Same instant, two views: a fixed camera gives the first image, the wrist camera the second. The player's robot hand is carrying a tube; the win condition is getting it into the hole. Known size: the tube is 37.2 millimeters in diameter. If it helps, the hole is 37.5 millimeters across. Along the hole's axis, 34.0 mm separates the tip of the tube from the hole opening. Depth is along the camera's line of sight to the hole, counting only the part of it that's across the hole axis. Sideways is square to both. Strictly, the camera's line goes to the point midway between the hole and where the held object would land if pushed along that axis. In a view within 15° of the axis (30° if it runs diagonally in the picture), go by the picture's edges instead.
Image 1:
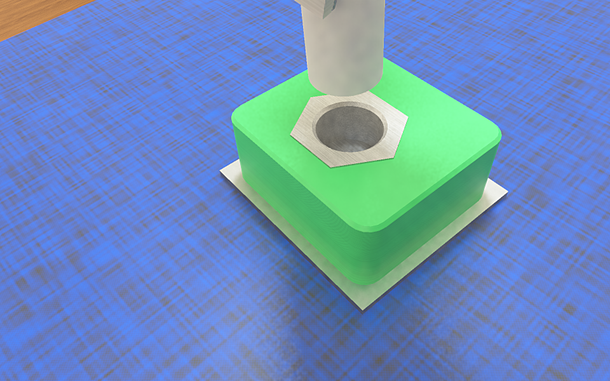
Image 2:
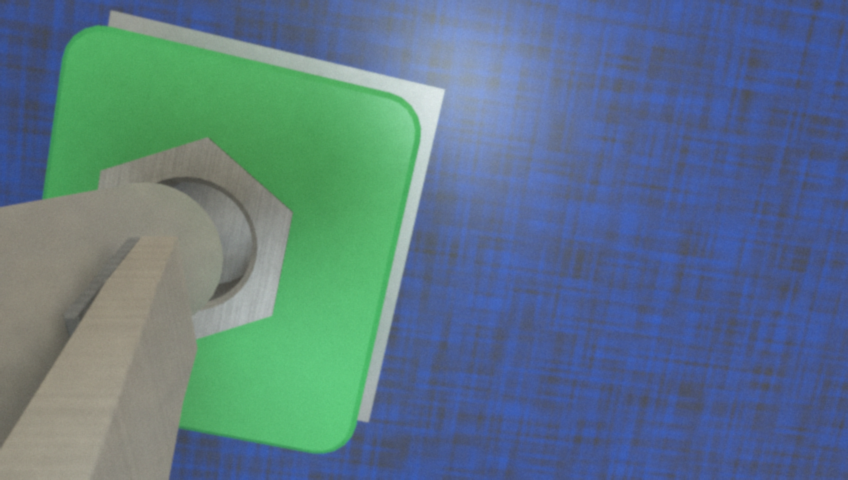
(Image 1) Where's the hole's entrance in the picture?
(349, 125)

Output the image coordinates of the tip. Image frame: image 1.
(345, 72)

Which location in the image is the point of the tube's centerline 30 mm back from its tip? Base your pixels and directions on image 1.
(343, 18)

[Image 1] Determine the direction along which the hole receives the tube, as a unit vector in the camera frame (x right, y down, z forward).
[0.05, 0.65, 0.76]

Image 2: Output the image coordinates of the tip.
(149, 255)

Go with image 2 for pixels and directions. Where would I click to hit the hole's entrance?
(188, 244)

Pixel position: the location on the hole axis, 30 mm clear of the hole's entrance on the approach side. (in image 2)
(156, 265)

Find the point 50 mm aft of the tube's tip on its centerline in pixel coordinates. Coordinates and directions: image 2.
(43, 304)

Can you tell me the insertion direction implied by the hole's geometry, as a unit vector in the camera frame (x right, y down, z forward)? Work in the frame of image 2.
[-0.05, -0.17, 0.98]

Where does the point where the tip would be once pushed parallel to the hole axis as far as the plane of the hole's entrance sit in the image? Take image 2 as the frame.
(187, 233)

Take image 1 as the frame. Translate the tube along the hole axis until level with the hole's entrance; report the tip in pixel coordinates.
(344, 123)

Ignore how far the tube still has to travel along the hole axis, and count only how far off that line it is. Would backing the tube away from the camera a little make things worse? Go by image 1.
Yes

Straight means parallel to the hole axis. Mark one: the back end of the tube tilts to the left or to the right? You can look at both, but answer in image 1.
left

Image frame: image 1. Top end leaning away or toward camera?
toward
